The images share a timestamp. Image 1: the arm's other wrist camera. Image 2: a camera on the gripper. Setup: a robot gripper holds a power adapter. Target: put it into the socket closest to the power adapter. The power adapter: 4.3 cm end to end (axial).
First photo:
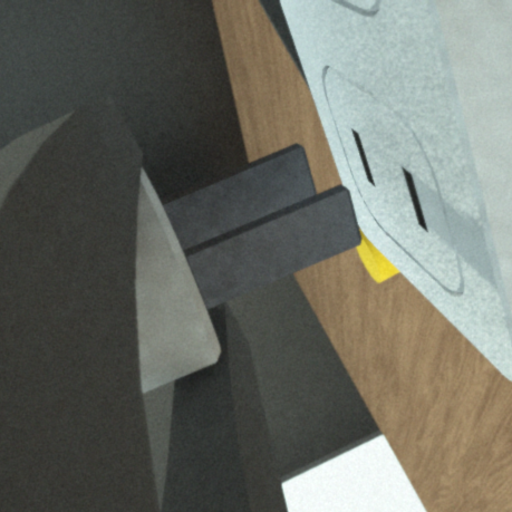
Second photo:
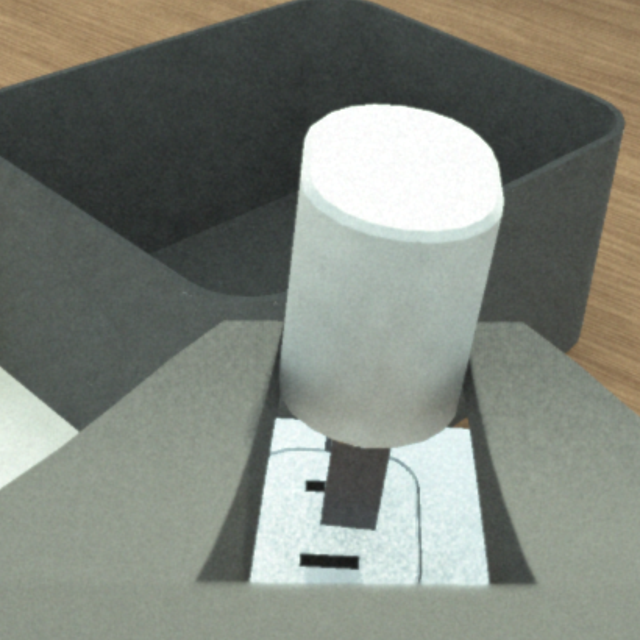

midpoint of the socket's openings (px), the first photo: (387, 177)
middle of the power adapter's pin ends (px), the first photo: (330, 189)
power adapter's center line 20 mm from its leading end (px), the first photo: (152, 264)
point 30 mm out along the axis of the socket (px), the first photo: (130, 305)
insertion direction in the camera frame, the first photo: [0.90, -0.44, -0.04]
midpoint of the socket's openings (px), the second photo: (331, 522)
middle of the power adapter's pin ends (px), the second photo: (348, 487)
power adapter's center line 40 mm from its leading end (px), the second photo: (399, 188)
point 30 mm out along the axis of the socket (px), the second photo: (344, 319)
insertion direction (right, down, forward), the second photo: [-0.06, 0.78, 0.62]
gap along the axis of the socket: 6.1 mm
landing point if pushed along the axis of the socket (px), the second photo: (346, 524)
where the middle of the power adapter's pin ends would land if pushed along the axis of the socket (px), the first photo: (383, 163)
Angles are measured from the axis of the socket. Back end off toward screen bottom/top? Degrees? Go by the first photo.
Toward screen top, 3.6°
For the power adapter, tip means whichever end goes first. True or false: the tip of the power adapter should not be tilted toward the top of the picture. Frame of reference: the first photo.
False
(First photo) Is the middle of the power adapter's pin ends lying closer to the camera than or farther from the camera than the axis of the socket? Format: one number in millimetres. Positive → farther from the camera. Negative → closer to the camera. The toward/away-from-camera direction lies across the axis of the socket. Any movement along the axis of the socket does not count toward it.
-1.0
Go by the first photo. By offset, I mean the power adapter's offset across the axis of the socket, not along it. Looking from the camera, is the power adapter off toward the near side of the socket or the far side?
Near side
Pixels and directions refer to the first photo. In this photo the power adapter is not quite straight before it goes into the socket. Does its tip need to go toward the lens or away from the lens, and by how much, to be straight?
Toward the lens, 1.8°
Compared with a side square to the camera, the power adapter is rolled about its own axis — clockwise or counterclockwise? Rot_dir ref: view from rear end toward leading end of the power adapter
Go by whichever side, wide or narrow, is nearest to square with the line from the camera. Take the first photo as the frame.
clockwise
